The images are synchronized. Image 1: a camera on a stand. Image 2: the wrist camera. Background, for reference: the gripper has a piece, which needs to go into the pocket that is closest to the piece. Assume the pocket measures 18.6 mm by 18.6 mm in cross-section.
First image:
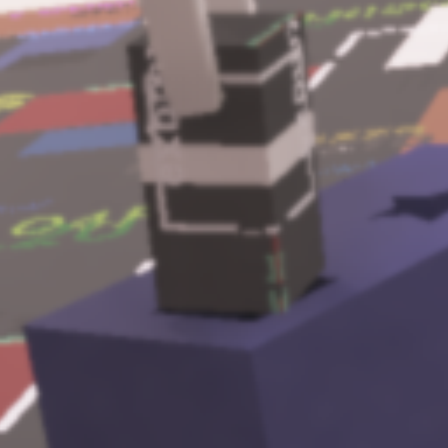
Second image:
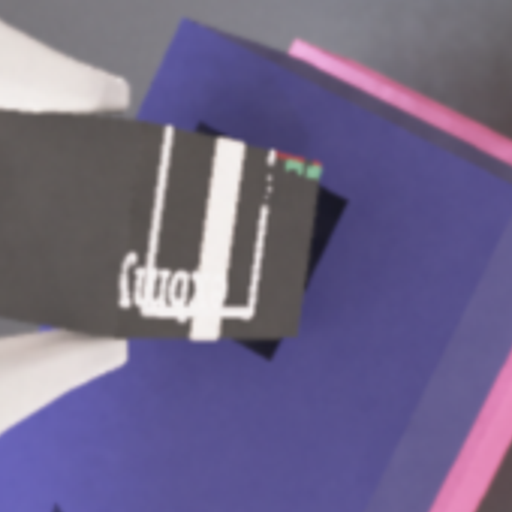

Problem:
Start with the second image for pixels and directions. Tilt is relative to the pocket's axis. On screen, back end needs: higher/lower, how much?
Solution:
Lower, 2°
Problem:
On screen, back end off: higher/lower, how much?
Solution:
Higher, 2°
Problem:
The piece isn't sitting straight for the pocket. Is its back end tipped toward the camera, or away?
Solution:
Away
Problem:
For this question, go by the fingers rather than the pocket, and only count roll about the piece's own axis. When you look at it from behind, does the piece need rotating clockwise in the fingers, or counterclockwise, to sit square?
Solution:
counterclockwise
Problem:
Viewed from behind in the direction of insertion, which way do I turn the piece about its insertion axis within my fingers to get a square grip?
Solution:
Anticlockwise
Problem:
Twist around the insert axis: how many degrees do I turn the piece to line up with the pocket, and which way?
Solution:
20°, clockwise
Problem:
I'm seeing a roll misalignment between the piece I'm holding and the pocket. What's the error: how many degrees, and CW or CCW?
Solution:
20° CCW
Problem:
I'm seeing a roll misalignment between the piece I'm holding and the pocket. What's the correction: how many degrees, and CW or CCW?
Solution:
20° CW
